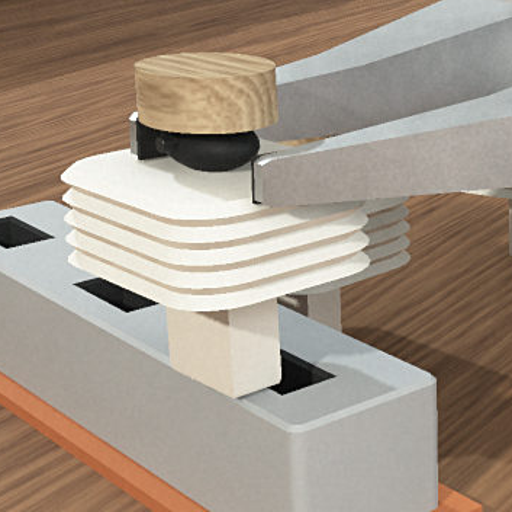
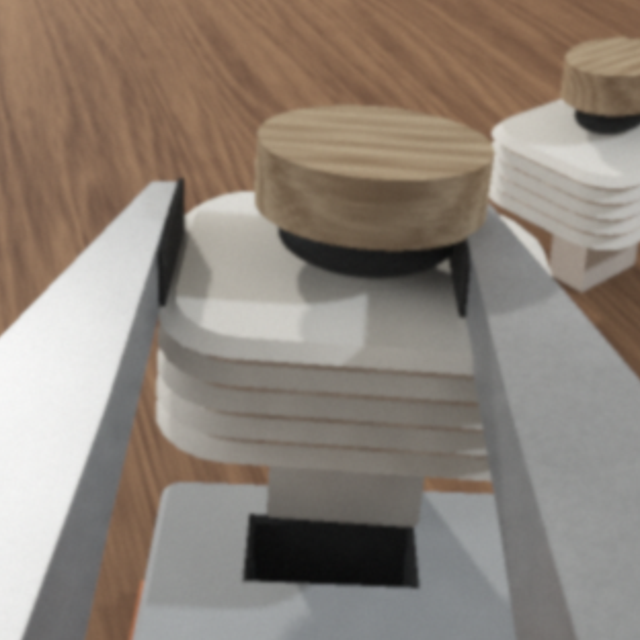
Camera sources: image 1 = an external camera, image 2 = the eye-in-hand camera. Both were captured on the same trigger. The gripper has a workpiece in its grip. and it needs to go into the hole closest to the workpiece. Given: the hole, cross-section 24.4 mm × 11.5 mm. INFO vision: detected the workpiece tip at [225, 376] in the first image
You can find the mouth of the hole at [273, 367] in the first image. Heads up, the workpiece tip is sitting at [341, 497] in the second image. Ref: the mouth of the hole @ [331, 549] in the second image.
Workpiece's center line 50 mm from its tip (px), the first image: [209, 137]
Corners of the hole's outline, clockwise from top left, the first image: [217, 357], [263, 343], [330, 376], [283, 392]
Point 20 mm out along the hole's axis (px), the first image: [269, 275]
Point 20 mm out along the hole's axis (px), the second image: [335, 445]
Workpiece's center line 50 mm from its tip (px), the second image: [367, 229]
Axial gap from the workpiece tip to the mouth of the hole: 0.6 mm
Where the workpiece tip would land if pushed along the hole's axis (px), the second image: [341, 500]
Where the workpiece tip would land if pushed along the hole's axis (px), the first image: [225, 378]

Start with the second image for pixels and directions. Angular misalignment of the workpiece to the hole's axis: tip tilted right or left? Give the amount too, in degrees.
Left, 2°

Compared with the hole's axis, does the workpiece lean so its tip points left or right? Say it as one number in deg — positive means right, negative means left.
-2

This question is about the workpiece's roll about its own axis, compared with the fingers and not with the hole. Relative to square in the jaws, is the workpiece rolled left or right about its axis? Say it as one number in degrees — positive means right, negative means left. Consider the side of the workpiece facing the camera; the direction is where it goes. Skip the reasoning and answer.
0

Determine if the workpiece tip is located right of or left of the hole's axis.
Right

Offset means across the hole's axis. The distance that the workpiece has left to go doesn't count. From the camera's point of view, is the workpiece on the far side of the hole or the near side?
The far side

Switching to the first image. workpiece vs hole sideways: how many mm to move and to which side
9.7 mm, right
